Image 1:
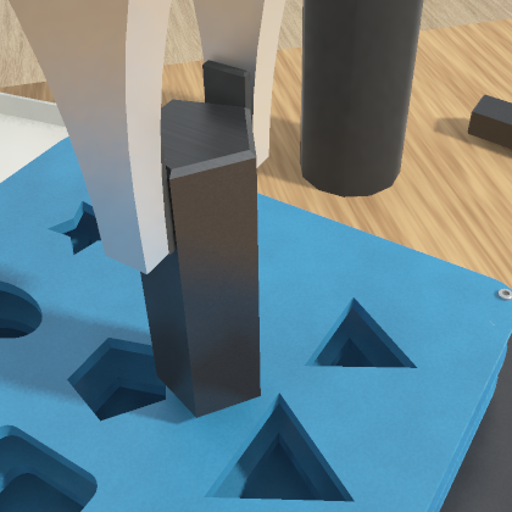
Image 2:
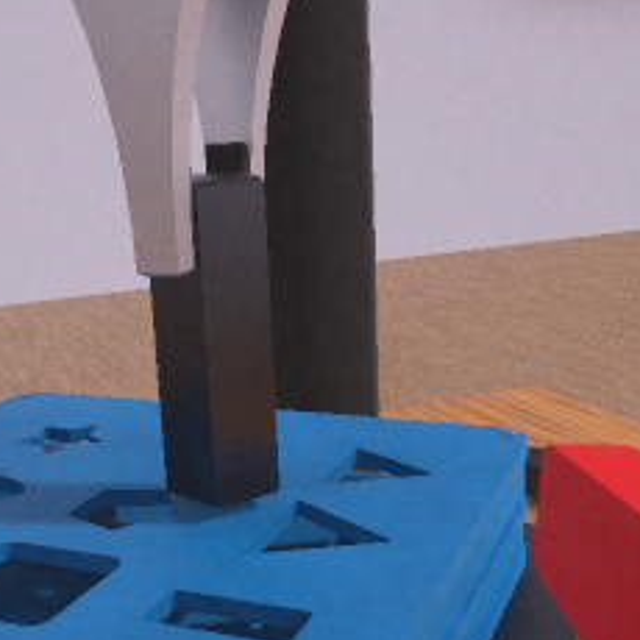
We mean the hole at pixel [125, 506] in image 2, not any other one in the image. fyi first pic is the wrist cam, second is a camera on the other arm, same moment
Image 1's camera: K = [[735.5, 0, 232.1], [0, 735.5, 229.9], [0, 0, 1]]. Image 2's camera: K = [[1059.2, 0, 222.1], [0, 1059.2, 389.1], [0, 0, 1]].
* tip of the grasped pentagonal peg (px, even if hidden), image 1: [213, 375]
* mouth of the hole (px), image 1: [121, 375]
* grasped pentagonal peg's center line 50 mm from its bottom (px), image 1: [201, 229]
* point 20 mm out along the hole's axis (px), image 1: [111, 325]
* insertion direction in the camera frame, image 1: [0.04, 0.76, 0.65]
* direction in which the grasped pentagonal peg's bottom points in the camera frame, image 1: [0.04, 0.76, 0.65]
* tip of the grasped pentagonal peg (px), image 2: [225, 488]
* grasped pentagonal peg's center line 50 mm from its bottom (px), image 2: [212, 286]
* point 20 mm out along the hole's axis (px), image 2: [118, 429]
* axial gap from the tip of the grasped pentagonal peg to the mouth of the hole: 3 mm
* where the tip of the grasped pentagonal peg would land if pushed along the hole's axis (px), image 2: [226, 501]
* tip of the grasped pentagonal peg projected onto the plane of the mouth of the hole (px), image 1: [213, 383]
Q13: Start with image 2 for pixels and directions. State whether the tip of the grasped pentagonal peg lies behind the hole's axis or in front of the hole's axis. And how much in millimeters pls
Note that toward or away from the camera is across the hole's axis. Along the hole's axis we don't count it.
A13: in front, 2 mm
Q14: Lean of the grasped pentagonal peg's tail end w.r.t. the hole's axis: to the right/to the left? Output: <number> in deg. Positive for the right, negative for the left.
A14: 0.0
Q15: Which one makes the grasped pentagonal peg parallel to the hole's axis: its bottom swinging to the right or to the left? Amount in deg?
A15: 0.0°
